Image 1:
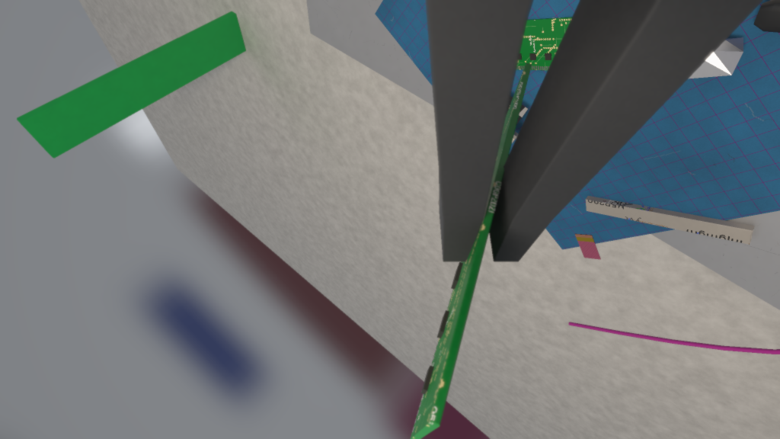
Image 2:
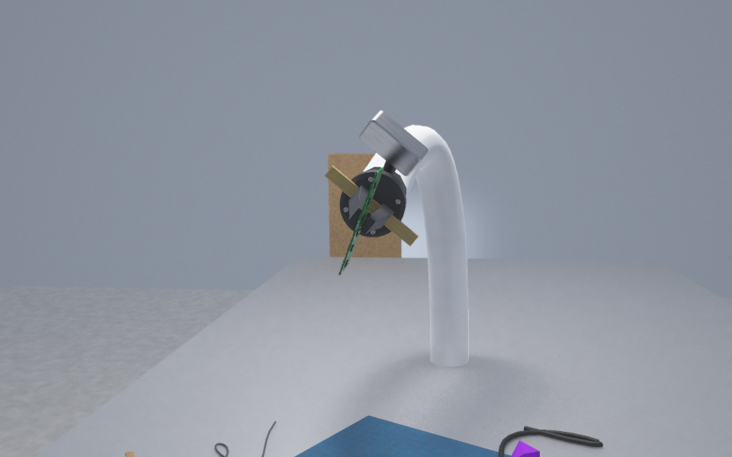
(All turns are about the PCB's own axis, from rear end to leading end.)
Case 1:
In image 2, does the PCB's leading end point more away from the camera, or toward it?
Toward

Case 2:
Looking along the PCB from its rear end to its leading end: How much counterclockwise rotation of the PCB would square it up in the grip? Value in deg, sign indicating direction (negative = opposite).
19

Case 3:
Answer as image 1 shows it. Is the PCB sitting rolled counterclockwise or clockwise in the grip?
Clockwise
